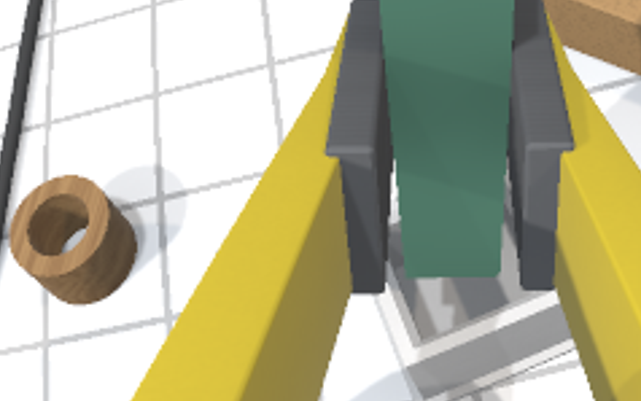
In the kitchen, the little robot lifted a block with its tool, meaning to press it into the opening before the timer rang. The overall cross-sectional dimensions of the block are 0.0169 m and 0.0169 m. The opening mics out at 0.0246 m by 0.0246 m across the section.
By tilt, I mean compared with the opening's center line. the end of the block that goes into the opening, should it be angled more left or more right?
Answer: right
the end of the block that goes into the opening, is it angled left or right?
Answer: left
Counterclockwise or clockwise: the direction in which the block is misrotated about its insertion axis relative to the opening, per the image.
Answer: clockwise
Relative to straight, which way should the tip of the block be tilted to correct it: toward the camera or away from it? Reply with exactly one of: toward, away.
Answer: away
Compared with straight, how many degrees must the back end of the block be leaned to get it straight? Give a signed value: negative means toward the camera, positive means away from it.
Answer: -4°
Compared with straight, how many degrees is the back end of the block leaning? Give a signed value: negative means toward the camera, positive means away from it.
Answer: +4°
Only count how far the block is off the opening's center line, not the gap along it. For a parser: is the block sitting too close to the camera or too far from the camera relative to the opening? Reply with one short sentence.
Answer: It is too far from the camera.
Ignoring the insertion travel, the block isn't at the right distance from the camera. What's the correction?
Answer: Bring it closer to the camera.
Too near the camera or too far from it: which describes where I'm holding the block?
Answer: Too far from it.
